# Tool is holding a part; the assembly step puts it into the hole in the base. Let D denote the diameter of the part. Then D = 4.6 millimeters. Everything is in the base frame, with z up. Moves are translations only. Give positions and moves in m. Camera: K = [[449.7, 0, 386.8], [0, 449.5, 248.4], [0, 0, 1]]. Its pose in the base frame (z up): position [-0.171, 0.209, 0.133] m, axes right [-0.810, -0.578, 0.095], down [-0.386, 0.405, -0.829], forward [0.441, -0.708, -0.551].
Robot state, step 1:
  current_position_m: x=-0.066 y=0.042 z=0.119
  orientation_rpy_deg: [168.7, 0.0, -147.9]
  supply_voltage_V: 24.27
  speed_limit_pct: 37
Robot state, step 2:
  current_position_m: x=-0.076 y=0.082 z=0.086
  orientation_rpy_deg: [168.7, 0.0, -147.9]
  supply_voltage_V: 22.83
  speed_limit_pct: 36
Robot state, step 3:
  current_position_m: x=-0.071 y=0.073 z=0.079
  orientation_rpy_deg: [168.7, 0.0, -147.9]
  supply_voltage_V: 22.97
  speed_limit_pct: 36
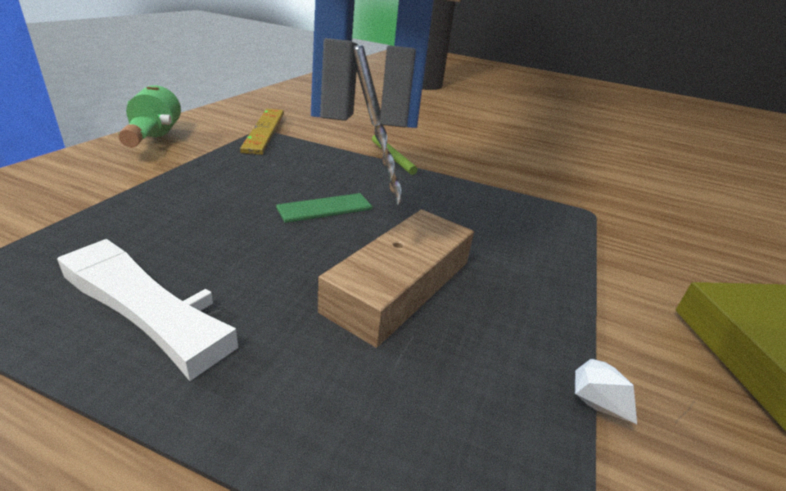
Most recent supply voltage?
22.97 V
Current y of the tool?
0.073 m
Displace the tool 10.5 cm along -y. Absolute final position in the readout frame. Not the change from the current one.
x=-0.071 y=-0.032 z=0.079
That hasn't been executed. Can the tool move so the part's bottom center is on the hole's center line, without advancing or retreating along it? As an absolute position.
x=-0.068 y=0.064 z=0.079
